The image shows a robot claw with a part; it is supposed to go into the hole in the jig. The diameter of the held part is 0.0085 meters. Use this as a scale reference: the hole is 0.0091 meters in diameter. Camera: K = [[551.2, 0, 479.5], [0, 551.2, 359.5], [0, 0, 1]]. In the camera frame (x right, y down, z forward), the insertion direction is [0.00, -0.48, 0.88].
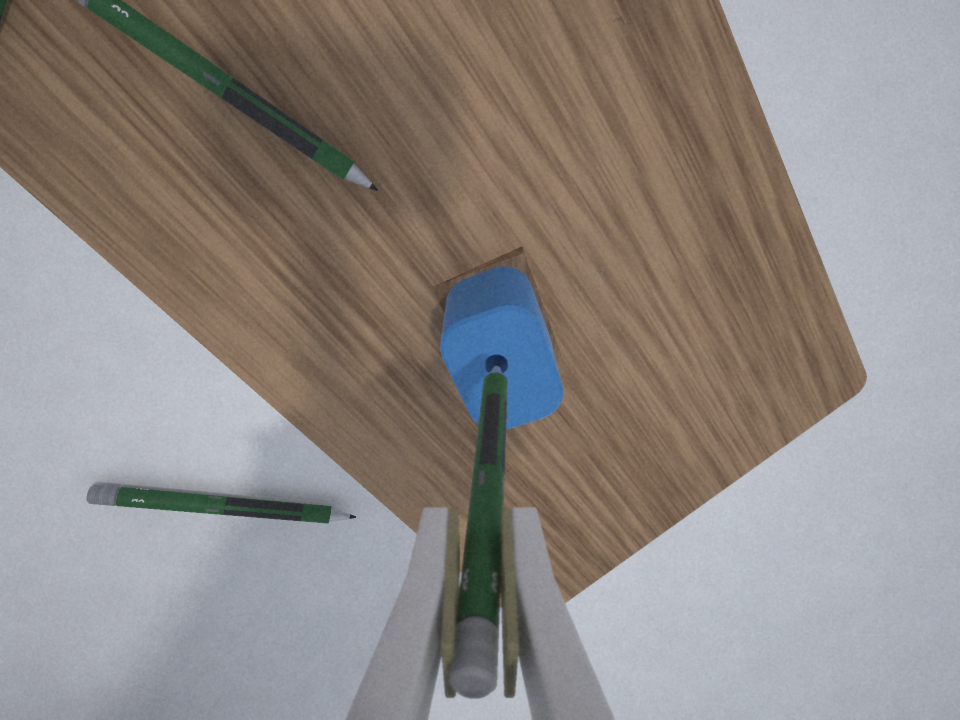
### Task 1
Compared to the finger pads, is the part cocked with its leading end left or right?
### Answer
Right
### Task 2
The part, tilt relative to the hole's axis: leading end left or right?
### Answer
Right
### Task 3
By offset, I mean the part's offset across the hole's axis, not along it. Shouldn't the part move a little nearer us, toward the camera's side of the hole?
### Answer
No
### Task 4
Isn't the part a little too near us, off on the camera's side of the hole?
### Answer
Yes
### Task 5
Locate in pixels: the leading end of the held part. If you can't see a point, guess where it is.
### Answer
x=496, y=364
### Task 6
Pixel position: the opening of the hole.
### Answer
x=496, y=364
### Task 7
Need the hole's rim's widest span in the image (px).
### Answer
24
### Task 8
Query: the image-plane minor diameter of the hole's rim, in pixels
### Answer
20
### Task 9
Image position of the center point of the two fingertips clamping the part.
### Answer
x=479, y=535
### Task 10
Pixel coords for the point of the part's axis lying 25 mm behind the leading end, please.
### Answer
x=494, y=402
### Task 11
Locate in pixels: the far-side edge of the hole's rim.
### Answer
x=497, y=375
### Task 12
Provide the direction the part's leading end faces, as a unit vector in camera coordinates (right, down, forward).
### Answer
[0.06, -0.48, 0.88]
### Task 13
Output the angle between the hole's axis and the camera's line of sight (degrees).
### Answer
29
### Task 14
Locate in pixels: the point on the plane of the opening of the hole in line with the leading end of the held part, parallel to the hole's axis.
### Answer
x=496, y=350
